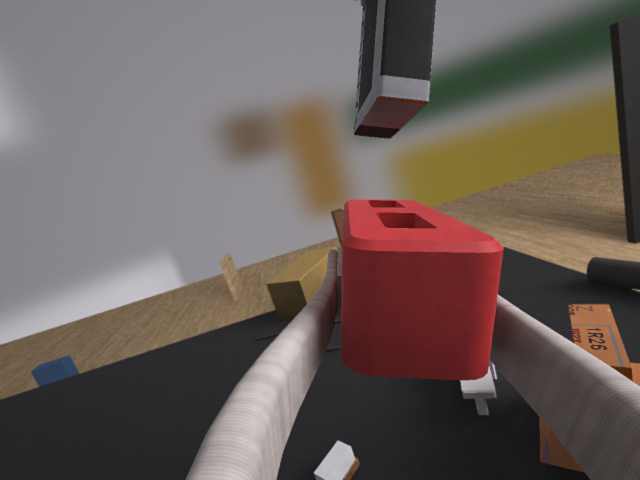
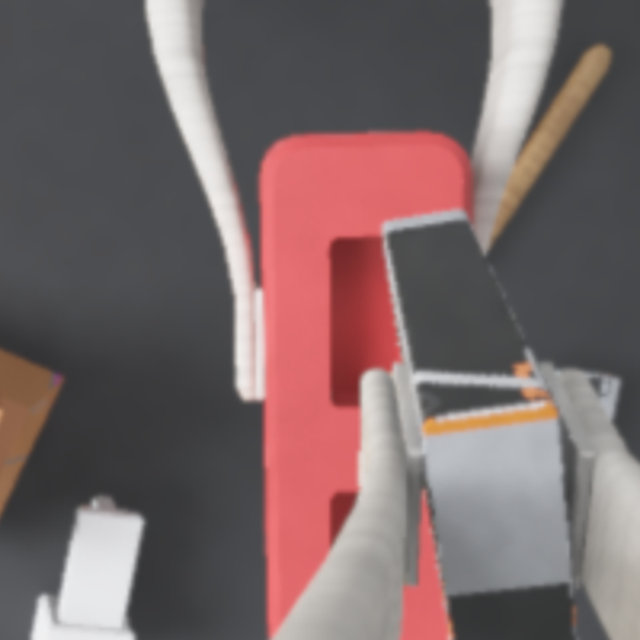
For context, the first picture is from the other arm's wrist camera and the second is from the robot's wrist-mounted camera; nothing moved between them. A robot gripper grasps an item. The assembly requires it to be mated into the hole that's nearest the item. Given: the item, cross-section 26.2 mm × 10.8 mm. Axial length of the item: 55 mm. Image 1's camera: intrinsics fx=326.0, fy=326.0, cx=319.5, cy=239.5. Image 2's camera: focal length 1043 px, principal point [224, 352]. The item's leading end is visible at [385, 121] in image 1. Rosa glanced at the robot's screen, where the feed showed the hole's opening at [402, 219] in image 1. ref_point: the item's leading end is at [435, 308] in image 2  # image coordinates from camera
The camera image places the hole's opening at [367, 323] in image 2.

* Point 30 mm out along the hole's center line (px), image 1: [408, 102]
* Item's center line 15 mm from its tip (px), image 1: [390, 58]
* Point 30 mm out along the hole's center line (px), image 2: [391, 365]
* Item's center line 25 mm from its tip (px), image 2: [458, 390]
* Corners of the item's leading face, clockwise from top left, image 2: [381, 221], [465, 207], [486, 389], [407, 400]
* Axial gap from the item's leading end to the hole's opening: 24.8 mm
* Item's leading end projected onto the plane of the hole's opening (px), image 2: [408, 281]
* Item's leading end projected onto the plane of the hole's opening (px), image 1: [381, 222]

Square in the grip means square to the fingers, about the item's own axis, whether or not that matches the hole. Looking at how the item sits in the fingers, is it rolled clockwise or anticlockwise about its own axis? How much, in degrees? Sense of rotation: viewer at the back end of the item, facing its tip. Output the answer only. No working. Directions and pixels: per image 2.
9.2° anticlockwise

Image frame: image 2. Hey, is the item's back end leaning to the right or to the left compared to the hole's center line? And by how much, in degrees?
2.8° left

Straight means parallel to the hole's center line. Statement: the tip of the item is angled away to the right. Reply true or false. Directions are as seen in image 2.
true

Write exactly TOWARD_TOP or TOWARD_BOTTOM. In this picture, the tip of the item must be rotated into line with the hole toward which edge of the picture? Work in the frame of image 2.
TOWARD_BOTTOM

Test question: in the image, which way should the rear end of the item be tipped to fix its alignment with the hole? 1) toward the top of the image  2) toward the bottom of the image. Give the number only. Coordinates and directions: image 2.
1

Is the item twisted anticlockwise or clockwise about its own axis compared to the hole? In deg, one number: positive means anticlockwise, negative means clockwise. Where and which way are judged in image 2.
9.2

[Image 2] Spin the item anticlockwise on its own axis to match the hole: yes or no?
No

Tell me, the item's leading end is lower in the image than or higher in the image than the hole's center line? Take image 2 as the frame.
Higher

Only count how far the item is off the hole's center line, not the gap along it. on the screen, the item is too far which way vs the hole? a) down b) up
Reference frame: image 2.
b

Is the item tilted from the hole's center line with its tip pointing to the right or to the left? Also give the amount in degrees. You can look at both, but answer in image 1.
1.4° left
